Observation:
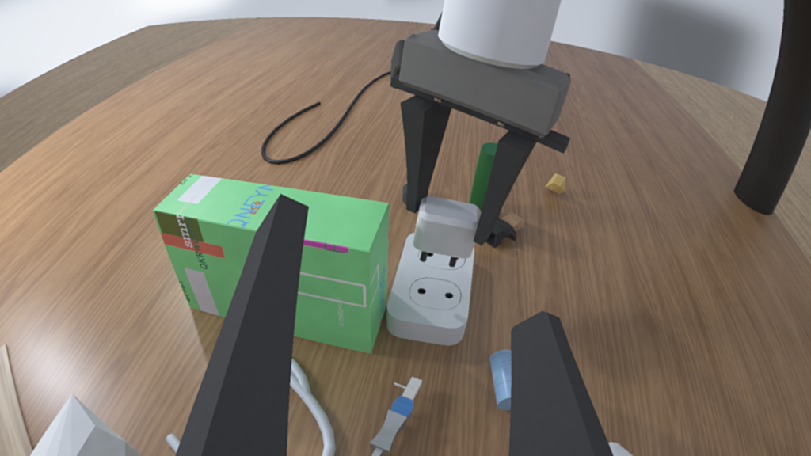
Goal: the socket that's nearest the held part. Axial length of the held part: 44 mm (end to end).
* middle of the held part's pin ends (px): [437, 262]
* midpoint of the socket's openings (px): [435, 293]
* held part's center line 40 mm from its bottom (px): [450, 214]
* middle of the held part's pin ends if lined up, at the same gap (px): [439, 265]
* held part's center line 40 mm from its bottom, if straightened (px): [444, 212]
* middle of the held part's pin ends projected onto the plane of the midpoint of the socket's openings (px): [433, 290]

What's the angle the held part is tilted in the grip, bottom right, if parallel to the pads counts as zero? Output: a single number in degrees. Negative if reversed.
0

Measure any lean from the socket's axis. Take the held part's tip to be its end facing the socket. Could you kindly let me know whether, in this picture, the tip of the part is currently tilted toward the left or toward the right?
The tip is tilted toward the left.

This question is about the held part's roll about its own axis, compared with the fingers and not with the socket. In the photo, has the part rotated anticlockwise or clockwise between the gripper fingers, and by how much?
It has rotated 24° anticlockwise between the fingers.

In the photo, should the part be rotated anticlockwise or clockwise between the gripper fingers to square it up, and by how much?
It should be rotated 24° clockwise between the fingers.

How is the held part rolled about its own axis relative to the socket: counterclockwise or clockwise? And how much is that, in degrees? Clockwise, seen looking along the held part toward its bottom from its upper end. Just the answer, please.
counterclockwise, 3 deg

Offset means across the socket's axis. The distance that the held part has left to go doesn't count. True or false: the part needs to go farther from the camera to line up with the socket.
False

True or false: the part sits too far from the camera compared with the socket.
True

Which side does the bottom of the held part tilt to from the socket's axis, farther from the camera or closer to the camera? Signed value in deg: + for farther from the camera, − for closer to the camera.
1

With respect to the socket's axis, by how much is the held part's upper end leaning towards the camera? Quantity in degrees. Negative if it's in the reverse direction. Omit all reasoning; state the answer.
1
